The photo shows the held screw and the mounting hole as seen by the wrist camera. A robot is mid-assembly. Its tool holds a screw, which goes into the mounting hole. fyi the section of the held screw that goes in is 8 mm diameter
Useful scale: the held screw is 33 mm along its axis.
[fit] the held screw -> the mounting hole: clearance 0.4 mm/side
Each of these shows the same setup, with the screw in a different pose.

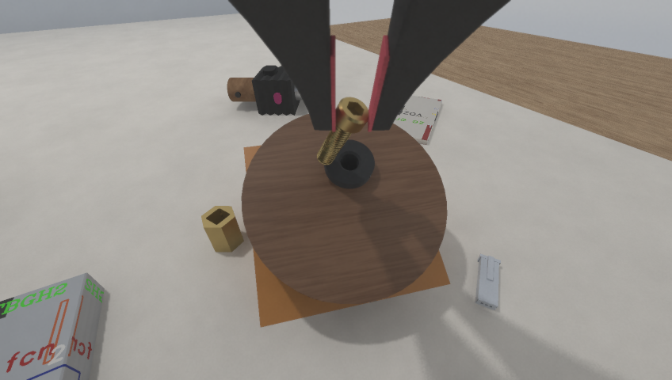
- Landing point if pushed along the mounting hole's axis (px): [324, 160]
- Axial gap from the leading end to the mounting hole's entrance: 2.4 mm

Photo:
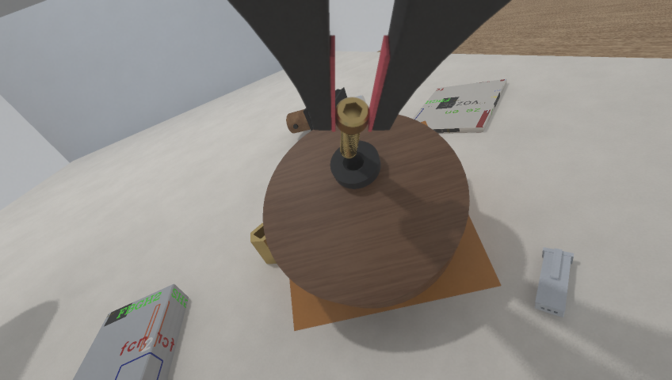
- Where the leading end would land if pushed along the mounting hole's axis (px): [350, 154]
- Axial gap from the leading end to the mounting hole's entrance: 3.3 mm
